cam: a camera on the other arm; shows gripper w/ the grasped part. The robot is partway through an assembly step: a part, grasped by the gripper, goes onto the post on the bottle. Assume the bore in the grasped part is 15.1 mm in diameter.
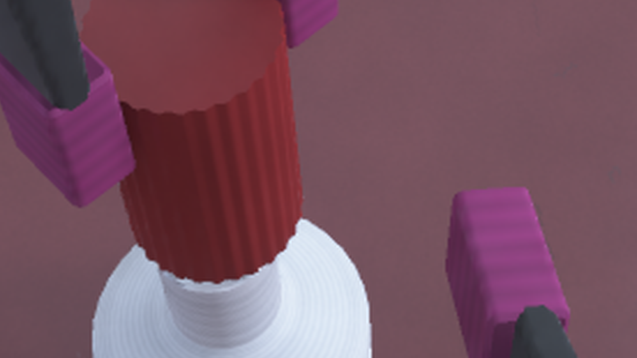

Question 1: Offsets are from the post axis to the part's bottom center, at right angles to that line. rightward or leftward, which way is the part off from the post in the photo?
rightward
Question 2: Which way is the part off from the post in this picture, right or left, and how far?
Right, 1.1 mm
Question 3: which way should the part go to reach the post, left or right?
left
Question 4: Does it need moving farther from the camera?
Yes.
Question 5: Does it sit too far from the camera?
No.
